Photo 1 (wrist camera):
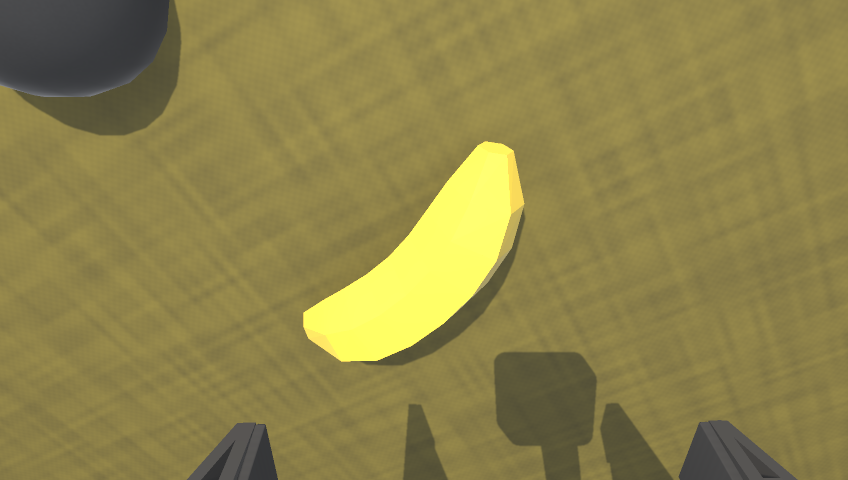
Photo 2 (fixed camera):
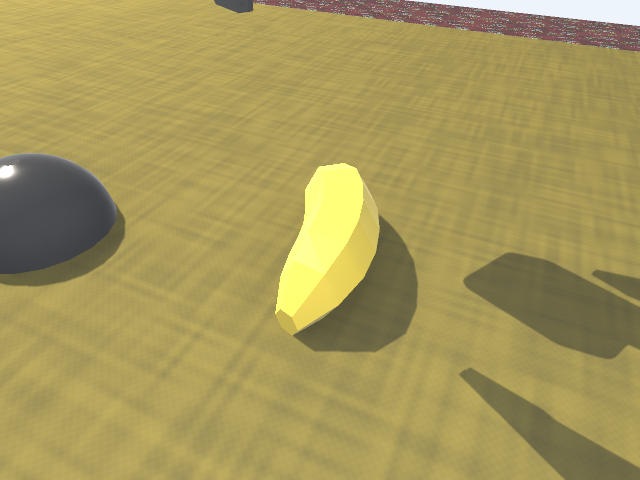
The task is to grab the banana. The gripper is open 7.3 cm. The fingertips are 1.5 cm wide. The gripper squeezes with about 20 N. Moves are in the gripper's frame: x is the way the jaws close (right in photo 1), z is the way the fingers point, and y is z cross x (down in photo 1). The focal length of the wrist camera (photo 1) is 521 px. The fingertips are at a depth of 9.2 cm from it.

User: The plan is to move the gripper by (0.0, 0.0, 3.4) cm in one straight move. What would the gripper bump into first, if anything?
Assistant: Nothing

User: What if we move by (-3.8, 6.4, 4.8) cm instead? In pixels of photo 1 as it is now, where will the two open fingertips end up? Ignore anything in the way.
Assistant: (221, 456) and (451, 454)

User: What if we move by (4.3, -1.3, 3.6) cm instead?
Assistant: (497, 275) and (823, 273)
